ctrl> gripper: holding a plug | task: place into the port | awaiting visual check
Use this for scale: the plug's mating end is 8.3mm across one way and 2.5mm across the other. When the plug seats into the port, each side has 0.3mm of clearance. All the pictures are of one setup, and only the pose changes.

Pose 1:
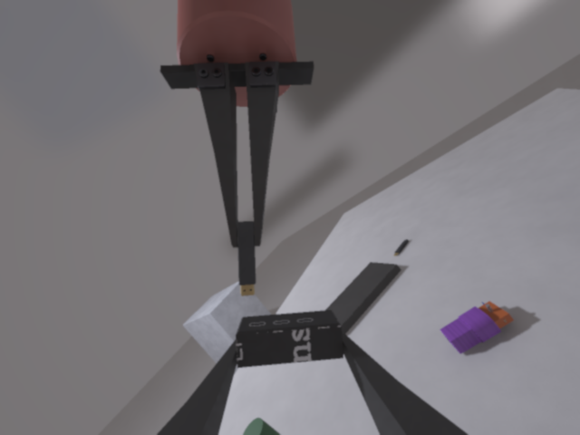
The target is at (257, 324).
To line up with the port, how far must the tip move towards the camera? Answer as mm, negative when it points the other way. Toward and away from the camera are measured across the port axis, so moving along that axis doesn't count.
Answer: +1.4
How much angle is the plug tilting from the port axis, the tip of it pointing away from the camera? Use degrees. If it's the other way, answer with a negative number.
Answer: -1

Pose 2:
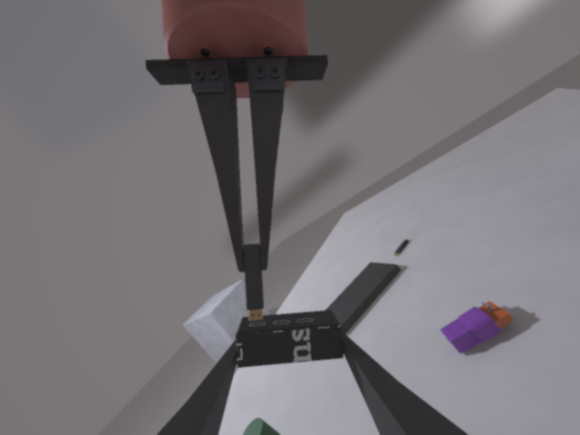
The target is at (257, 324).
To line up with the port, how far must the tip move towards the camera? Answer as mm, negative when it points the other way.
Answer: -2.7
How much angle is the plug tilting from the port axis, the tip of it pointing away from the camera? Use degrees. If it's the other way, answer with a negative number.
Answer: 0

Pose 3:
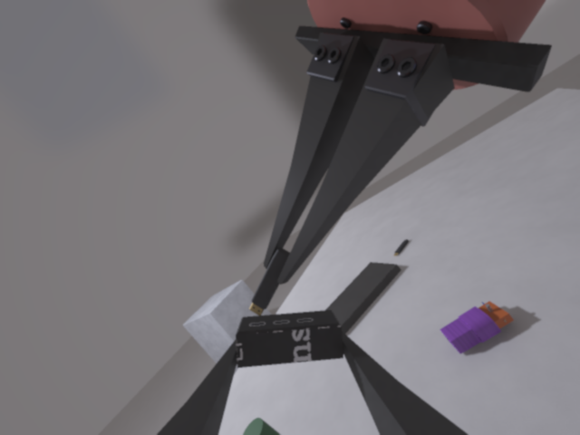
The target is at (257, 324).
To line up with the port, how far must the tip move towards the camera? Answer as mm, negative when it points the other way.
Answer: +0.9
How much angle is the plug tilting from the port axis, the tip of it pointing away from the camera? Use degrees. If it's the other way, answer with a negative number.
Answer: +25

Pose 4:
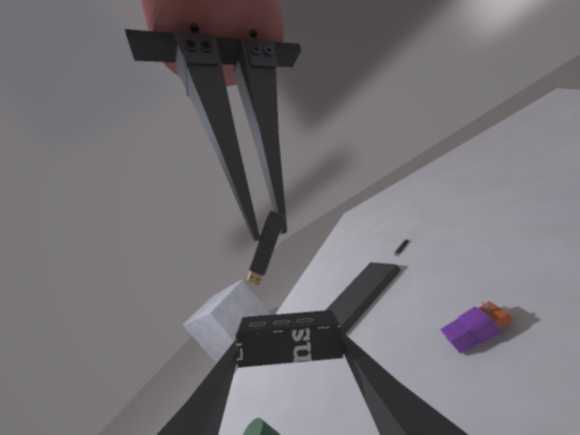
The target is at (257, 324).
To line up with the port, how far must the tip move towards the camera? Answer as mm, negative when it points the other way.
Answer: +1.1
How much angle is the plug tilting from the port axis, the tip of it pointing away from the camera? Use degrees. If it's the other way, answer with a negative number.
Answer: +9

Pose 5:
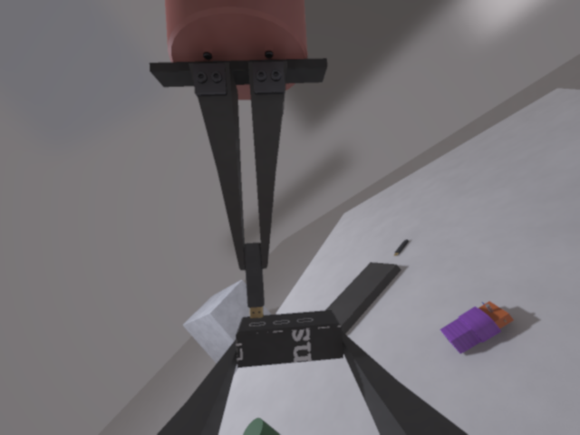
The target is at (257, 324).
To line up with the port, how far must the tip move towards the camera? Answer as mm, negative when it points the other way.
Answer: +0.2
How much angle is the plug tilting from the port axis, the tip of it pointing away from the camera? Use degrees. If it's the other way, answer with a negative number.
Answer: 0

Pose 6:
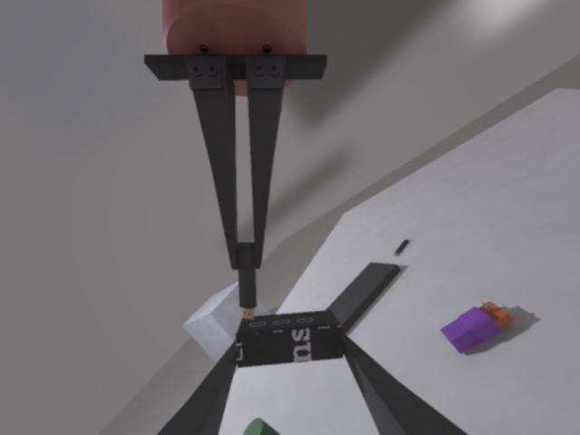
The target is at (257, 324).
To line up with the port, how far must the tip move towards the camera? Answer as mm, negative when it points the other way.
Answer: -2.5

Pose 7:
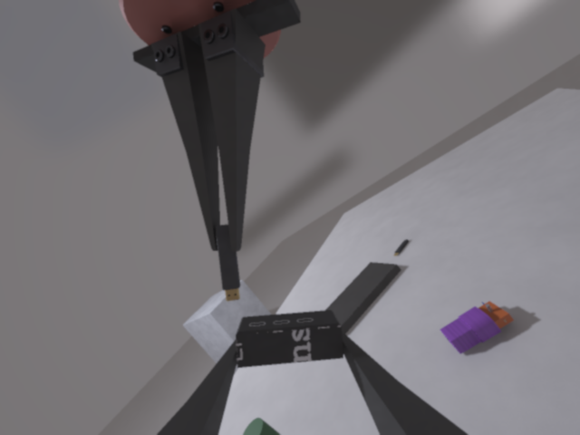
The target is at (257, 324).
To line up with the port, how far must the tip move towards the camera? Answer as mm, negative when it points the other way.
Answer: -0.3
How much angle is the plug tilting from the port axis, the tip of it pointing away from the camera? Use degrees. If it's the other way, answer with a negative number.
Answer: -2

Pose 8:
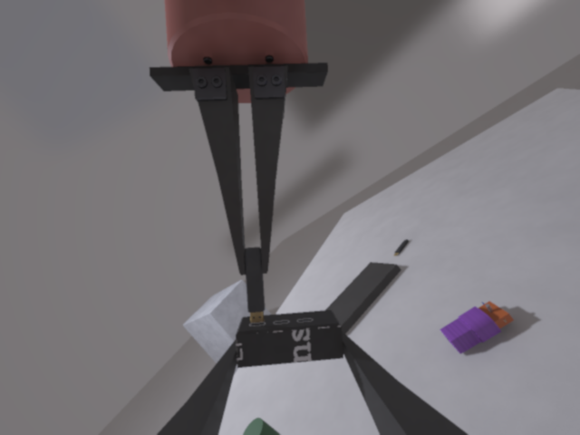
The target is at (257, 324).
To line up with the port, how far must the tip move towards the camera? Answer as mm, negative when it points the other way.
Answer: 0.0
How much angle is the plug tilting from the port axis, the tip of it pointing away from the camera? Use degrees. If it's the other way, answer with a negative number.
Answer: 0
